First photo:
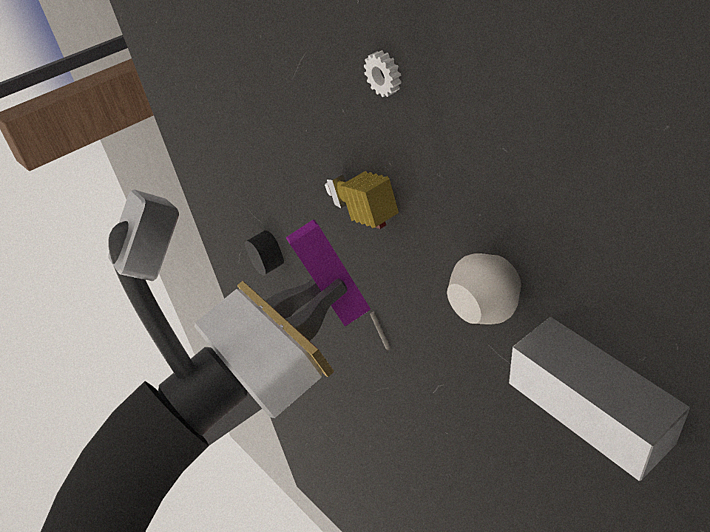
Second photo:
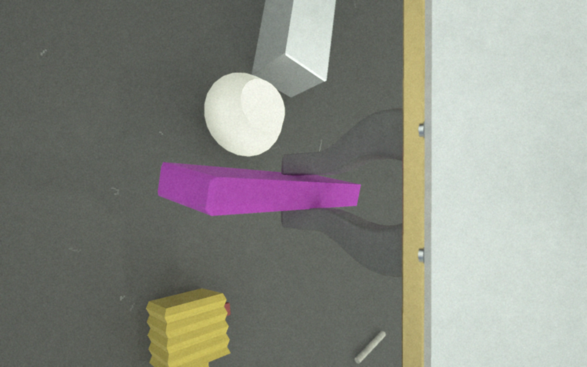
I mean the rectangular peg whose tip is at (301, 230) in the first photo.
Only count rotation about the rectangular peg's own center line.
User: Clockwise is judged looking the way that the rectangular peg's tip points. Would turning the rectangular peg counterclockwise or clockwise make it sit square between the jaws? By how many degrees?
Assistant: Clockwise, 11°
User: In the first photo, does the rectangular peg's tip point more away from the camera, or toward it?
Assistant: Toward
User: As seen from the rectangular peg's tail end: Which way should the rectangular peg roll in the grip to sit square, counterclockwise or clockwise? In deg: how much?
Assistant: Clockwise, 11°
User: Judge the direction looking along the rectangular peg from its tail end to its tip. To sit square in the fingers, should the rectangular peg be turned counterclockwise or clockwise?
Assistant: Clockwise
